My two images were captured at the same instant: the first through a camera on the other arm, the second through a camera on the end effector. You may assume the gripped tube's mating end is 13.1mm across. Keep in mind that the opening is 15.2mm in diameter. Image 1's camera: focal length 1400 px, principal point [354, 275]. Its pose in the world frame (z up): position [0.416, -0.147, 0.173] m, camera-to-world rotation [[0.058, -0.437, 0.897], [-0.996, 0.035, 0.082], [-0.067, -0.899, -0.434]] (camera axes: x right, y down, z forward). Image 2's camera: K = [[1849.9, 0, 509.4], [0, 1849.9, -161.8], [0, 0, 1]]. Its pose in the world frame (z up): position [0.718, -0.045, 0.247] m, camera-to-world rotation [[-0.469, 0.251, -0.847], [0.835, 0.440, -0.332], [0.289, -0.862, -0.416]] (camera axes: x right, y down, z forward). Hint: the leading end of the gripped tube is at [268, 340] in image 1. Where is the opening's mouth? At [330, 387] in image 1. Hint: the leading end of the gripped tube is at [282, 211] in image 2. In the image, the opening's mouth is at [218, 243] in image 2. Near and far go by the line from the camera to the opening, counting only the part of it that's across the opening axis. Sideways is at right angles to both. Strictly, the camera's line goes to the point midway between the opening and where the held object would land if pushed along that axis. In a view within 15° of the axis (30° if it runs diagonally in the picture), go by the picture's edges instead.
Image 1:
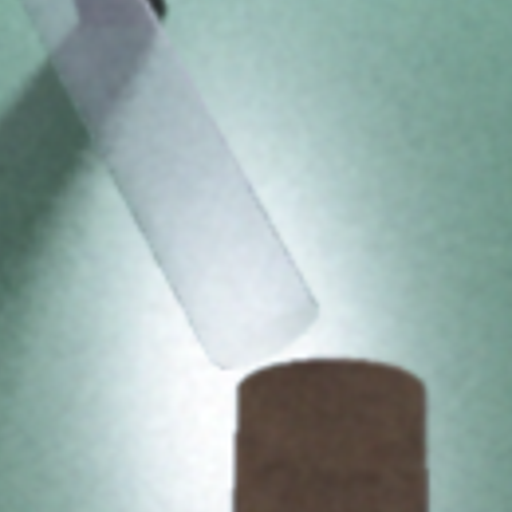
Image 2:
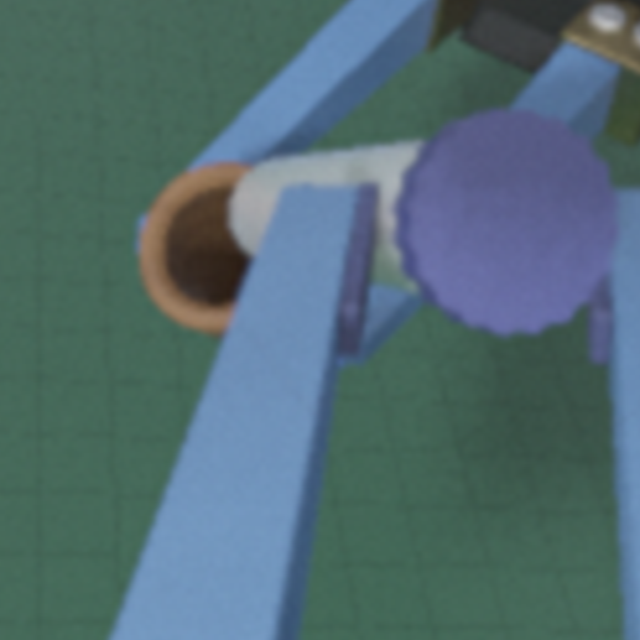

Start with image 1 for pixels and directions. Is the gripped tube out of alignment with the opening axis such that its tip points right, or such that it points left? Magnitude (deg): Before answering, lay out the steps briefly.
Tip at [268, 340]
30 mm back along its center line: [147, 120]
If it were straight, that would be at [274, 97]
The difference has a component of 125.3 px left
At about 8.76 px/mm, that's 125.3 / 8.76 = 14.3 mm
Its rear end leans asin(14.3 / 30) = 28° that way, so its tip points right
So: 28° right

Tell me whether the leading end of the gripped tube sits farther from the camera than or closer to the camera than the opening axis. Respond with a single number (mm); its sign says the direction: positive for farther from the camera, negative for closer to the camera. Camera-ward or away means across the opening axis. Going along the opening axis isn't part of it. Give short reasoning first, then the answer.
Image 1: tip at [268, 340], opening at [330, 387]
Image 2: tip at [282, 211], opening at [218, 243]
Let g be the gap along the axis, d the offset away from image 1's camera, and s the offset to the right in image 1
s ≈ -6.9 mm
In image 1 it looks 5.0 mm out along the axis: 0.95 g - 0.32 d - 0.01 s = 5.0
In image 2 it looks -7.2 mm across the axis (down is positive): 1.0 d + 0.07 s = -7.2
Solving: g = 2.9 mm, d = -6.7 mm
So: -6.7

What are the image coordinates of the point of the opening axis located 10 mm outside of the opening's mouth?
[331, 304]

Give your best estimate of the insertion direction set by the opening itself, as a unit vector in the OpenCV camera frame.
[0.00, 0.92, -0.40]

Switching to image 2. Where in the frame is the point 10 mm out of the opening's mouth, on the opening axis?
[192, 229]

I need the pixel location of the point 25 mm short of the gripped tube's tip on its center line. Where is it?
[320, 213]

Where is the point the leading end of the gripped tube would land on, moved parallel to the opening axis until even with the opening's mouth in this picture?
[288, 215]

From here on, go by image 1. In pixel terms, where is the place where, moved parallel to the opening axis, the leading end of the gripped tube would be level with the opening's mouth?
[267, 366]
